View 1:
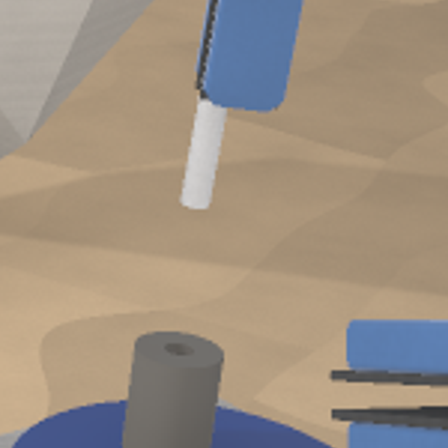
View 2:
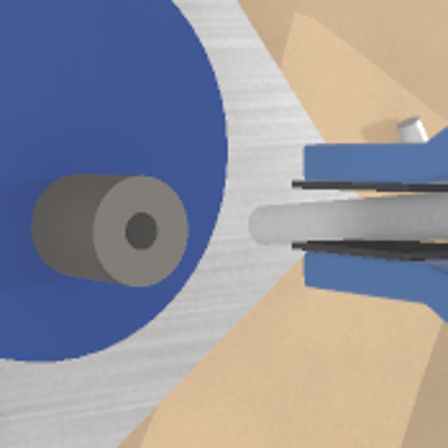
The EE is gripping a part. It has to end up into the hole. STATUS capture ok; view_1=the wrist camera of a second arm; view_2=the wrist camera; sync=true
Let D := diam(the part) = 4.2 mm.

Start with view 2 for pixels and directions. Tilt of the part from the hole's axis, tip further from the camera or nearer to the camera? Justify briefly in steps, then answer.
Tip at (264, 225)
20 mm back along its center line: (387, 218)
If it were straight, that would be at (392, 234)
The difference has a component of 6.3 px nearer to the camera
At about 8.25 px/mm, that's 6.3 / 8.25 = 0.8 mm
Its back end leans asin(0.8 / 20) = 2° that way, so its tip points further from the camera
Answer: further
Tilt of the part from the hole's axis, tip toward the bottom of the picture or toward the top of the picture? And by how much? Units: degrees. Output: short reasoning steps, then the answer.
Tip at (264, 225)
20 mm back along its center line: (387, 218)
If it were straight, that would be at (392, 234)
The difference has a component of 15.7 px toward the top of the picture
At about 10.75 px/mm, that's 15.7 / 10.75 = 1.5 mm
Its back end leans asin(1.5 / 20) = 4° that way, so its tip points toward the bottom of the picture
Answer: 4 degrees down
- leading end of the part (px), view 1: (194, 203)
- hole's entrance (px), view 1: (179, 349)
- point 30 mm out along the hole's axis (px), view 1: (205, 159)
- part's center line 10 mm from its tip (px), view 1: (206, 139)
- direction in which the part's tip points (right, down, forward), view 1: [-0.13, 0.90, 0.42]
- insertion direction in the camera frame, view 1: [-0.10, 0.93, 0.35]
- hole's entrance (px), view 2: (141, 231)
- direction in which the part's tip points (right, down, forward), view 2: [-0.44, 0.10, 0.89]
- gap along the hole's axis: 23.8 mm
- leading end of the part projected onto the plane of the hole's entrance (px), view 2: (147, 216)
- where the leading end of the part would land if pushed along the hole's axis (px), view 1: (174, 353)
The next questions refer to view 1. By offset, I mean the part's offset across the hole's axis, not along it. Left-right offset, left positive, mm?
0.6 mm
